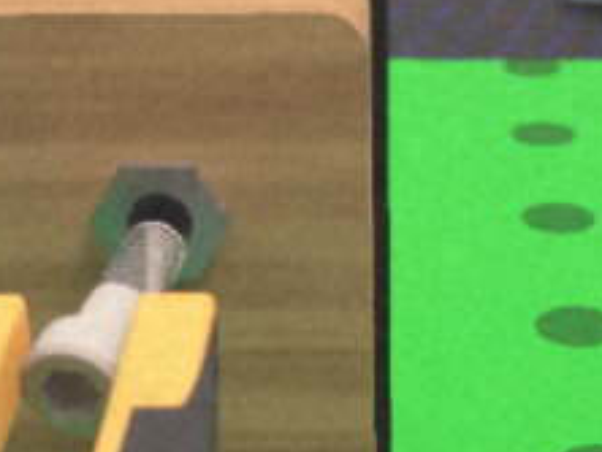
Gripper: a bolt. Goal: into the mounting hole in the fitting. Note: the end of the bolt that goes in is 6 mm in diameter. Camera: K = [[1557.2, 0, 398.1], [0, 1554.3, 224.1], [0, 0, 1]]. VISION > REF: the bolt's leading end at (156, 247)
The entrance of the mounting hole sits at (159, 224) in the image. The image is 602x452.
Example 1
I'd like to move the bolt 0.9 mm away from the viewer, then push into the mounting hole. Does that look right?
Not yet. That move goes the wrong way. Swing the bolt's back end 8° to the right and 8° toward the viewer, pivoting on its leading end. Move the bolt 0.9 mm toward the viewer. Then push it straight in.
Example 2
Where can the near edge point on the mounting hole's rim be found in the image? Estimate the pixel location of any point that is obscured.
(168, 195)
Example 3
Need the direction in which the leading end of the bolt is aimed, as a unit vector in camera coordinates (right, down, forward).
[0.17, -0.50, 0.85]
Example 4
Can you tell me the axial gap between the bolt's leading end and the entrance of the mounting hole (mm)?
3.0 mm
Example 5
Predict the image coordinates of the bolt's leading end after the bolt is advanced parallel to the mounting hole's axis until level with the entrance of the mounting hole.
(161, 233)
